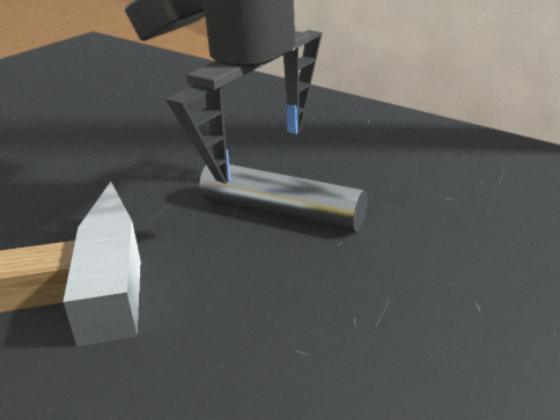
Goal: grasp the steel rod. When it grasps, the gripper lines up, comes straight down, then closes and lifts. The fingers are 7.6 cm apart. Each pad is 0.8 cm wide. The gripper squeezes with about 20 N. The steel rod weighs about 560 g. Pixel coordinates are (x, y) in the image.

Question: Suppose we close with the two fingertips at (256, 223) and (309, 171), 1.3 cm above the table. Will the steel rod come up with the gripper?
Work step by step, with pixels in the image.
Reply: Way in: clear.
The fingers overlap it by 1.5 cm from their tips.
Width at the pads: 2.8 cm
Once gripped, the pads press on it head-on.
Weight: about 560 g
Center of mass: (282, 194), 0.2 cm horizontally from the middle of where it's gripped
The pads can hold that.
Answer: Yes.
